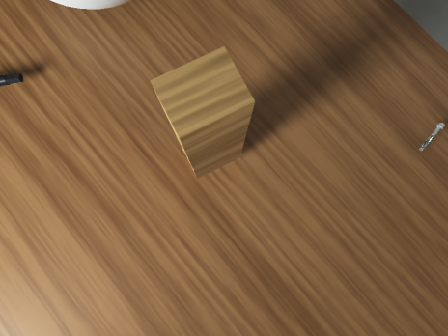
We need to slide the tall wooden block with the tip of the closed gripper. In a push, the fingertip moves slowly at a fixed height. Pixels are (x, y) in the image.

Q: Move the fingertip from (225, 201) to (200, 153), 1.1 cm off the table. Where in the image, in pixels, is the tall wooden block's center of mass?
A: (207, 129)

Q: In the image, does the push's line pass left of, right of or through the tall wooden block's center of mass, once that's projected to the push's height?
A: Left of it

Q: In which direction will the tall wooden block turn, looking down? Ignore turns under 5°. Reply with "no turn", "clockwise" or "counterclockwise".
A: clockwise
